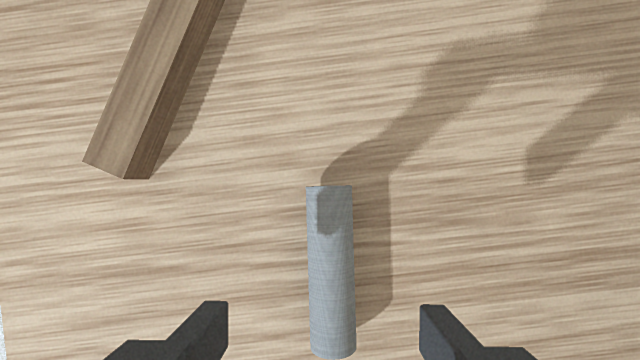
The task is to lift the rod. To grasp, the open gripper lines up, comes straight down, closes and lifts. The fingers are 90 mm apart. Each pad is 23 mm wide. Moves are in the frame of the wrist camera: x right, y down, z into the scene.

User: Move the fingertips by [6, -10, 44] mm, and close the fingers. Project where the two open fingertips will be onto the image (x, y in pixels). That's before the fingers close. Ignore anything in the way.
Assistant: [259, 274] and [404, 277]

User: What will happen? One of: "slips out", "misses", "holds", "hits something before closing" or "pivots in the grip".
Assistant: slips out

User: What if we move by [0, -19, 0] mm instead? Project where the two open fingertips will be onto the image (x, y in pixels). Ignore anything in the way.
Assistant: [229, 283] and [418, 286]

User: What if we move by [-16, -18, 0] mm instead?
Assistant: [196, 285] and [384, 288]

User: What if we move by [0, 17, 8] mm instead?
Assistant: [234, 349] and [413, 353]

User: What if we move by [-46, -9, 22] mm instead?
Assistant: [157, 289] and [321, 292]

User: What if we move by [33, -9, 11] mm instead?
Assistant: [299, 295] and [475, 298]

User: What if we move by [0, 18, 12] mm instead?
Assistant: [236, 347] and [410, 351]
